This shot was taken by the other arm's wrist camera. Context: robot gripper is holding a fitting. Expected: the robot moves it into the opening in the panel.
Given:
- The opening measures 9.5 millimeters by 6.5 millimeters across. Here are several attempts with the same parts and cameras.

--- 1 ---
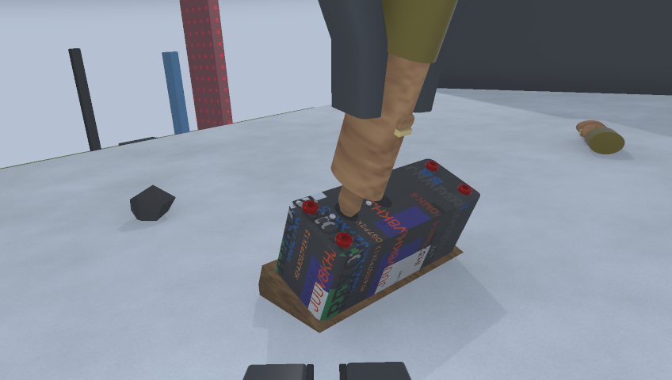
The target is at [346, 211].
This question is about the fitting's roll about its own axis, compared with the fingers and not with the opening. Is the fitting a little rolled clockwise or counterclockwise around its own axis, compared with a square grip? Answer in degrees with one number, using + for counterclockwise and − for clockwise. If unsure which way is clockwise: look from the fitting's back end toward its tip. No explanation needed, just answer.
6
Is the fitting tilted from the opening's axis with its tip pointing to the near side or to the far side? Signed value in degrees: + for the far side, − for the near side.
0

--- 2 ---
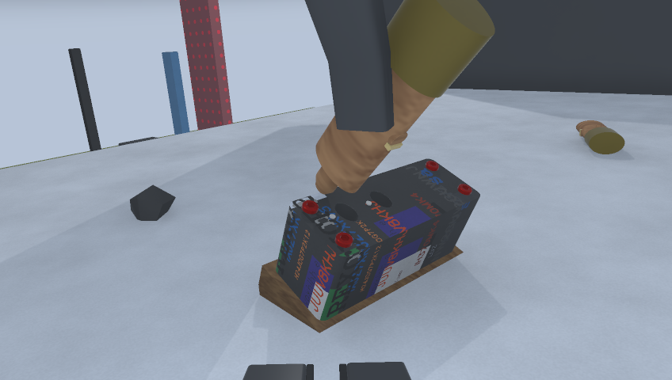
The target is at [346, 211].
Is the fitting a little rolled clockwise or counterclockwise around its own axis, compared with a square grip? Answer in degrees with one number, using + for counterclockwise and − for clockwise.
-21
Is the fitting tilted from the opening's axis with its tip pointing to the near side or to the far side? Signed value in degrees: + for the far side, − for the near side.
13

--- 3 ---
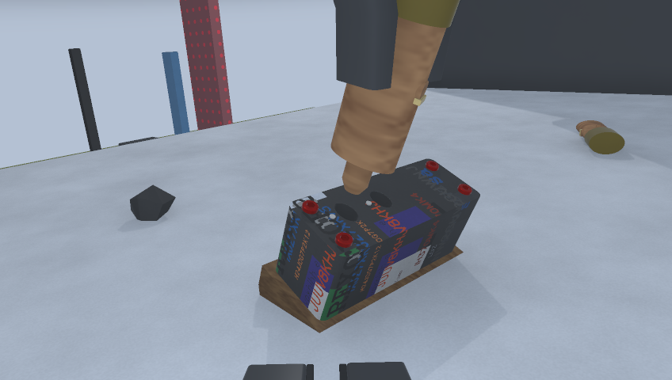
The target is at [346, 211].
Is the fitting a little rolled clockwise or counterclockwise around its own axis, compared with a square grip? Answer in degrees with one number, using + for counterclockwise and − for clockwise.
24
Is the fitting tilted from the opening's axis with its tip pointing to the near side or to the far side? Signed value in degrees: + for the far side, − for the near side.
0

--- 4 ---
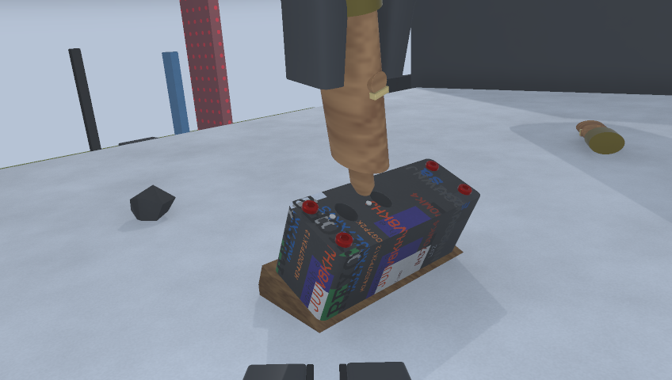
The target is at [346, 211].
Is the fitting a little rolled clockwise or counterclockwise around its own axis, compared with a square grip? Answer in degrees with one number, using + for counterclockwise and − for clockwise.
-2
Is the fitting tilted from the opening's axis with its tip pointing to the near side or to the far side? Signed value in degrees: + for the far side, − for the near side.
7
